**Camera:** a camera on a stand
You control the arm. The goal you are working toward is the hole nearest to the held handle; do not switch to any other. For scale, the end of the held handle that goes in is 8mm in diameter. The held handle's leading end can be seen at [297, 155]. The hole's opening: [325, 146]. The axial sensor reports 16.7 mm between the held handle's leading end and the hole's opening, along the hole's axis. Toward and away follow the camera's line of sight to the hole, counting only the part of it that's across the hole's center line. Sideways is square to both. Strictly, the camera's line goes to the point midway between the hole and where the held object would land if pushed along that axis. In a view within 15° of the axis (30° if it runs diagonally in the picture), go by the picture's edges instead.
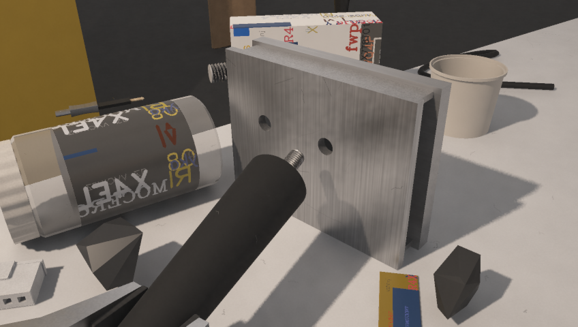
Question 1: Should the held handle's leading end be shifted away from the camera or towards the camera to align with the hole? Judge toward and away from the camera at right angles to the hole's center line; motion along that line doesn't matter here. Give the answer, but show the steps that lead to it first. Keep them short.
Tip at [297, 155], hole at [325, 146]
Gap along the axis ≈ 16.7 mm
Pushed straight in, it lands at [319, 143]
Its miss has a component of 3.2 px away from the camera
Scale that way ≈ 1.43 px/mm
Offset = 3.2 / 1.43 = 2.2 mm
Answer: towards

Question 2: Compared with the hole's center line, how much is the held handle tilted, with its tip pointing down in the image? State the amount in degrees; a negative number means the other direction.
-15

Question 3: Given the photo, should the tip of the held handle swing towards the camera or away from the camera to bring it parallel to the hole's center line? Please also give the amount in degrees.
towards, 4°

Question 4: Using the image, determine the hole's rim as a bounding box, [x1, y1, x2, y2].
[317, 137, 332, 155]

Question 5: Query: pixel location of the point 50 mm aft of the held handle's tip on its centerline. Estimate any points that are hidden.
[240, 225]

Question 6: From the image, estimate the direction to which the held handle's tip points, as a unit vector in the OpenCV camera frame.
[0.47, -0.57, 0.68]

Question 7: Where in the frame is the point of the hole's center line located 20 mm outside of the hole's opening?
[298, 162]

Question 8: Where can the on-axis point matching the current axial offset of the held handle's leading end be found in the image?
[303, 159]

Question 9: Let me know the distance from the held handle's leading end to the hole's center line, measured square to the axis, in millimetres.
3.5 mm
